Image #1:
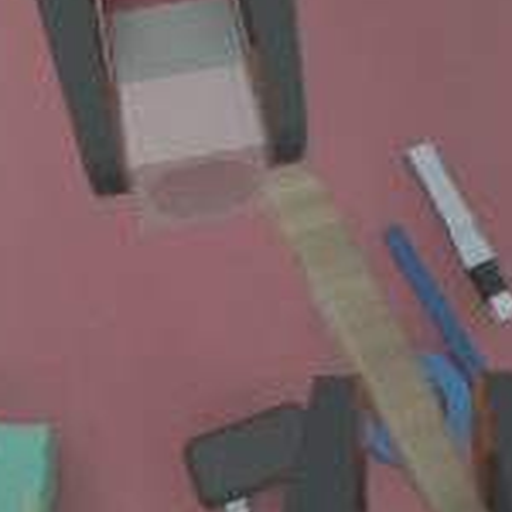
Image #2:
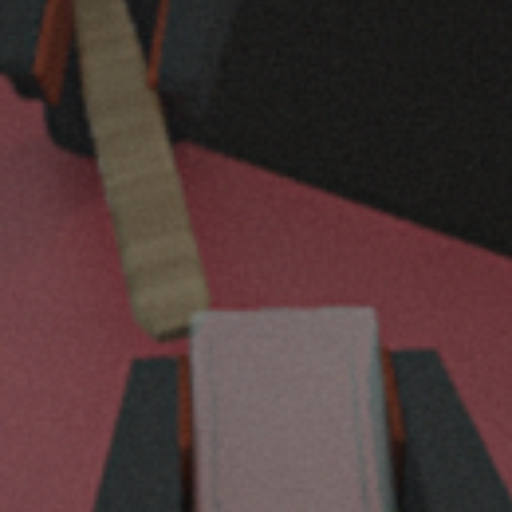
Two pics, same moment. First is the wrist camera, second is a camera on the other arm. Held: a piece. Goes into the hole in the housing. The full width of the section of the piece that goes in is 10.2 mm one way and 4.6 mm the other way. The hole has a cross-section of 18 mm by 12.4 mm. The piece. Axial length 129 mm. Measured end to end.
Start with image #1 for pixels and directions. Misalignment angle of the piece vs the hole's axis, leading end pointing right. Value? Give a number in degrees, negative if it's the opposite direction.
-11
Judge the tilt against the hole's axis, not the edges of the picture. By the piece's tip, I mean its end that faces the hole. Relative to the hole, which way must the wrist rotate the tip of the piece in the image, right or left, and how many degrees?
Right, 11 degrees
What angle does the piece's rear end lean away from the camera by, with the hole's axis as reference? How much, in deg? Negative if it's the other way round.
2
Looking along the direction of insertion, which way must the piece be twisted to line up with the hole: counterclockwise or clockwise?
counterclockwise
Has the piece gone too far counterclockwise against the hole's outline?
No
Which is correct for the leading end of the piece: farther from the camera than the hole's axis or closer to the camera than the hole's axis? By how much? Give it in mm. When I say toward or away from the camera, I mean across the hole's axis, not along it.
1 mm closer
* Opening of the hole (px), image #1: [204, 188]
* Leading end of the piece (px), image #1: [282, 173]
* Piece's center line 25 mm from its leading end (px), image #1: [342, 289]
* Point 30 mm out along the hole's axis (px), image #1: [233, 337]
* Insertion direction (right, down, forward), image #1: [-0.20, -0.79, 0.59]
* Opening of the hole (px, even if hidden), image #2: [280, 346]
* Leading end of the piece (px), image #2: [178, 333]
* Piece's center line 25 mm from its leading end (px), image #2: [142, 188]
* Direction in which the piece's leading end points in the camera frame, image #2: [0.20, 0.77, -0.60]
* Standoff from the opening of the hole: 1 mm
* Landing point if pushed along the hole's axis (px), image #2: [178, 342]
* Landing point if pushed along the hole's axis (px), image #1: [281, 167]
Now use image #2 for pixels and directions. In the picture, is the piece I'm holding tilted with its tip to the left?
No
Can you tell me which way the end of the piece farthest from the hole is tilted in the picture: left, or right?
Left
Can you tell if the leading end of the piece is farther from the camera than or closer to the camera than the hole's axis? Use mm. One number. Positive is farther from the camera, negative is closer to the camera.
-2
